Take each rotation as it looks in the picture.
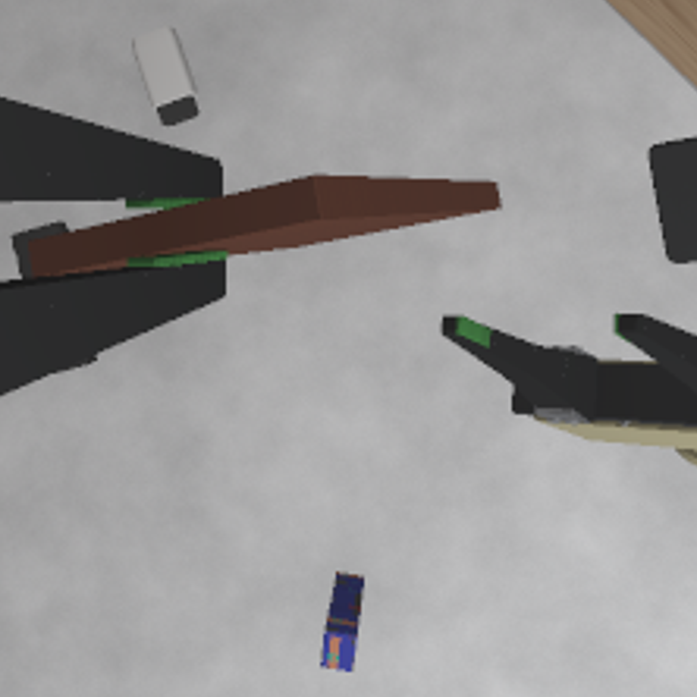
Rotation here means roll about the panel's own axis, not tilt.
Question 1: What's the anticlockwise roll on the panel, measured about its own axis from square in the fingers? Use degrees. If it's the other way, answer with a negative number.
9
